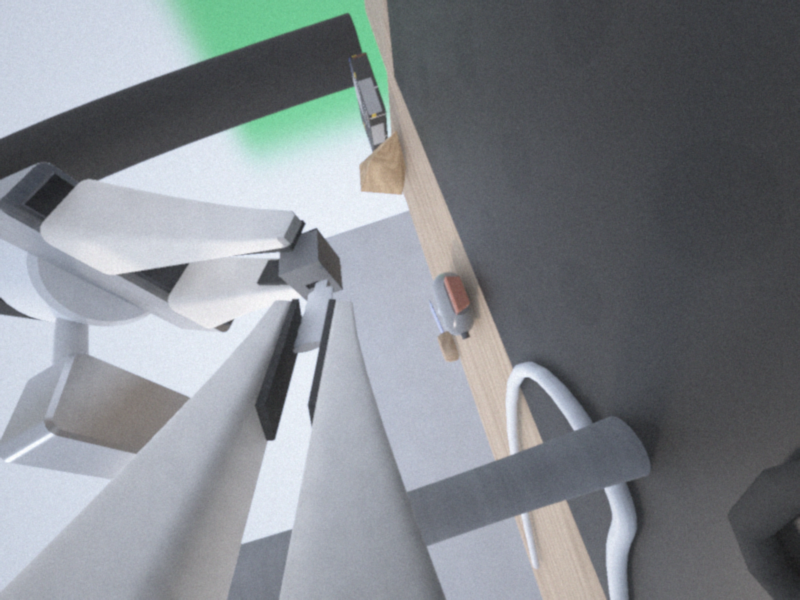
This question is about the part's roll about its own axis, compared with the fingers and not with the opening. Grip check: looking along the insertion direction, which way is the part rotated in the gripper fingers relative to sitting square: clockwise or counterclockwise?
Counterclockwise
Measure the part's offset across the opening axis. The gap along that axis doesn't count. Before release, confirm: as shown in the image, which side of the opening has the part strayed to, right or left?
Right
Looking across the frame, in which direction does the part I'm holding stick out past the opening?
To the right.
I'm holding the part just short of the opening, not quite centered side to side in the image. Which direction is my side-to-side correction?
Leftward.
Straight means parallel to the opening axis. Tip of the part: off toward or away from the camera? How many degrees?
Away, 17°
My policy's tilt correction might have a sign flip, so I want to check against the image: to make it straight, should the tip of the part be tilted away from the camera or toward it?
The tip should be tilted toward the camera.
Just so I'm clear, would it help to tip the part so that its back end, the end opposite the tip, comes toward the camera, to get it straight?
No
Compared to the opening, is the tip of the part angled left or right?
Right.
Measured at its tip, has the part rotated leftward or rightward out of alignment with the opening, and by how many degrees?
Rightward, 9°
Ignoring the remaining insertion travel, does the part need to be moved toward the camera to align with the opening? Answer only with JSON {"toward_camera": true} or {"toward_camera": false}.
{"toward_camera": false}
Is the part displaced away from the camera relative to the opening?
No
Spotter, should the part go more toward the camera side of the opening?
No
